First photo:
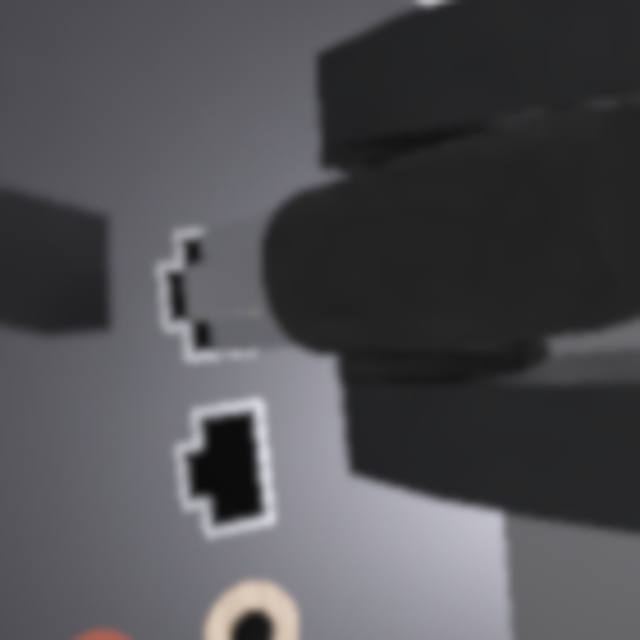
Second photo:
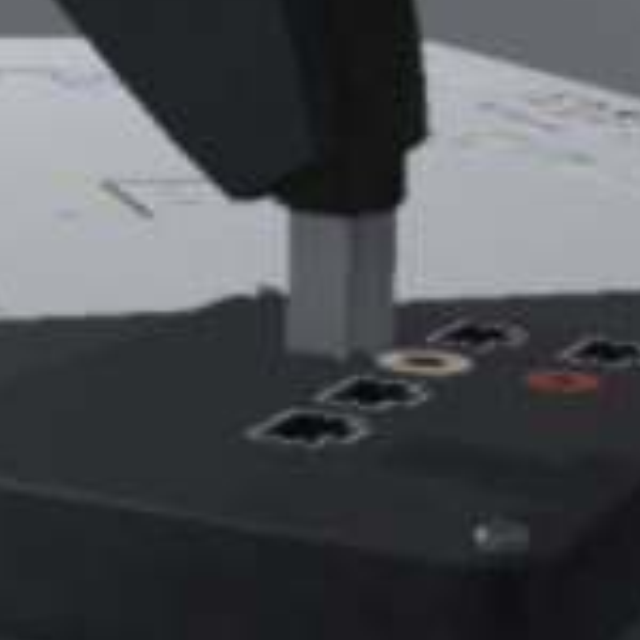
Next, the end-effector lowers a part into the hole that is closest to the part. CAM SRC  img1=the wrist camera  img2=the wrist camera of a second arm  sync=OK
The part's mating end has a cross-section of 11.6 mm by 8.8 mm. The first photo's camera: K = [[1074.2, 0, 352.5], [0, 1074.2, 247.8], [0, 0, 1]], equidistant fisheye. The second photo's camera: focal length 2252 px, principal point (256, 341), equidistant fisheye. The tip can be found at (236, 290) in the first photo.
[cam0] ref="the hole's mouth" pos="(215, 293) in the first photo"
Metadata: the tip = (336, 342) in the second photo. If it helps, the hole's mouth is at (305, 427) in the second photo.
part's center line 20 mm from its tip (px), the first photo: (361, 265)
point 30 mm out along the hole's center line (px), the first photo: (395, 273)
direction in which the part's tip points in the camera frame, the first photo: [-0.59, 0.13, 0.80]
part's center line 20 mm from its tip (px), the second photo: (341, 156)
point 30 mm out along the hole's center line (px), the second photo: (316, 150)
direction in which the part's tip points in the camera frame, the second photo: [-0.02, 0.97, 0.26]
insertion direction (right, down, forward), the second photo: [-0.04, 0.98, 0.22]
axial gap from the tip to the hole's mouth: 10 mm
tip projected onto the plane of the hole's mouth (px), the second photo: (332, 431)
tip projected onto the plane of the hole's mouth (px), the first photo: (188, 295)
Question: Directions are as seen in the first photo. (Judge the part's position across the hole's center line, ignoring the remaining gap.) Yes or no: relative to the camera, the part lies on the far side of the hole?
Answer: No
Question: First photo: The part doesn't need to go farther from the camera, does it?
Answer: Yes, it does.
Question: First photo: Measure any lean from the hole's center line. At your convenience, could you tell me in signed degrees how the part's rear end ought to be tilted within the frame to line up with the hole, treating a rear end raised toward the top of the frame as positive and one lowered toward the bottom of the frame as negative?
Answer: -2.6°
